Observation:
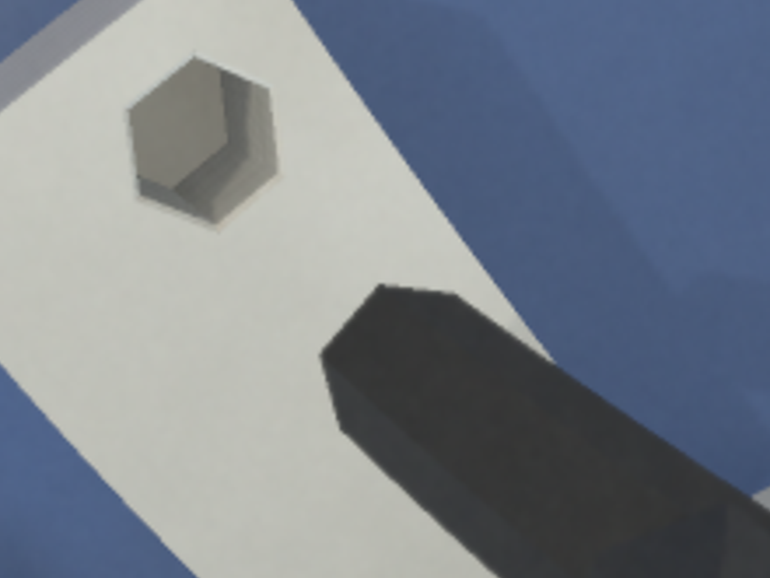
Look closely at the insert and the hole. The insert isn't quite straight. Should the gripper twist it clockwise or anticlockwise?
clockwise
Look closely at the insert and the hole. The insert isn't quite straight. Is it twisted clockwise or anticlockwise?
anticlockwise
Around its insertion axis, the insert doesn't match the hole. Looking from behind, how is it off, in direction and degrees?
Counter-clockwise by 9°
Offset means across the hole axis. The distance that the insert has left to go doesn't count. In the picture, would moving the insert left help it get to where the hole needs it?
Yes
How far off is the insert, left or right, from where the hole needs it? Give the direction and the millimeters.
10 mm right
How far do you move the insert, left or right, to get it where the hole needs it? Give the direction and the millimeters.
10 mm left
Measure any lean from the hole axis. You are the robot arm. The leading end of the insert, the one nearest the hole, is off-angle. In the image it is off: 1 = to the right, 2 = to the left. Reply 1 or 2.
2
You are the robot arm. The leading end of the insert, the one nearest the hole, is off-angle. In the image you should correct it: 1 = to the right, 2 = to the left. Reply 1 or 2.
1
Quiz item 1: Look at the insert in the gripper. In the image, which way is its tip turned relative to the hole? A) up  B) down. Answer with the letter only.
A
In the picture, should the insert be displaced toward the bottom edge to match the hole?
No
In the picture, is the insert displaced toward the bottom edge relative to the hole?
Yes
